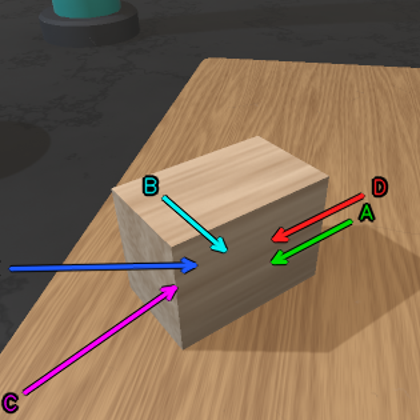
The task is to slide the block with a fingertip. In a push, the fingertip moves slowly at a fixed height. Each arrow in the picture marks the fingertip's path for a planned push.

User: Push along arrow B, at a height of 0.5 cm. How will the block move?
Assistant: It slides, and turns clockwise by about 5° (seen from above).
